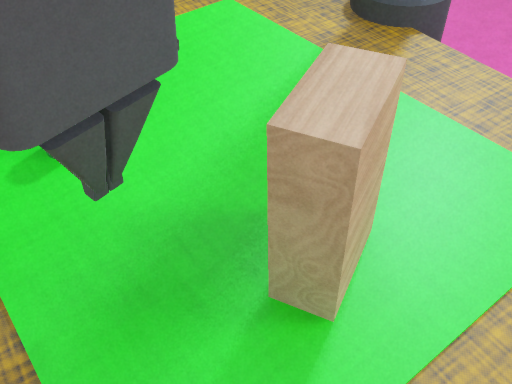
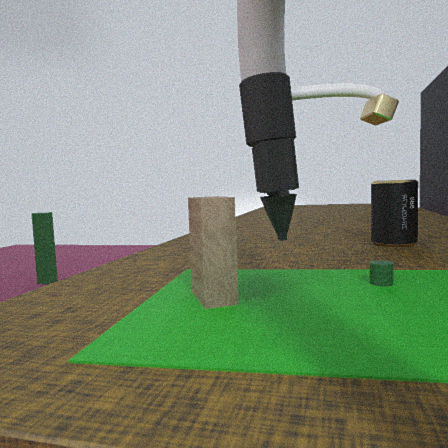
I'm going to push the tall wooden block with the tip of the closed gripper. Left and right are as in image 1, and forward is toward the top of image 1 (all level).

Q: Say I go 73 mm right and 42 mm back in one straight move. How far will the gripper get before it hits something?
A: About 50 mm
